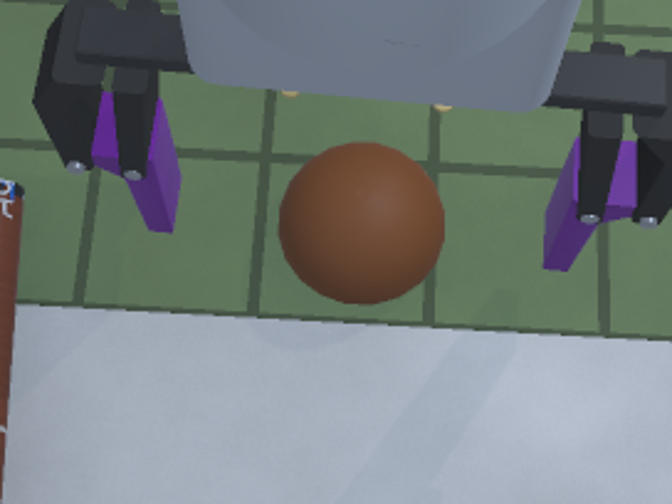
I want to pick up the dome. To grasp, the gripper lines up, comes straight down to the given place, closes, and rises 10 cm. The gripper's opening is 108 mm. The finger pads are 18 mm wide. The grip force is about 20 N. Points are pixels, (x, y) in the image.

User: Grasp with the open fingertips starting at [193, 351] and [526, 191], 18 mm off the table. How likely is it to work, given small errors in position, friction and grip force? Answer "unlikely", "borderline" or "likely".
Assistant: unlikely
